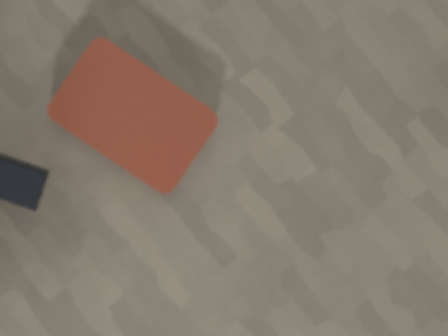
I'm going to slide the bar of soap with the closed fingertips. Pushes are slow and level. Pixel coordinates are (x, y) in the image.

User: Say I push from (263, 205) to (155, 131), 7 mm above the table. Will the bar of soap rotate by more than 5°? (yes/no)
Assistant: no
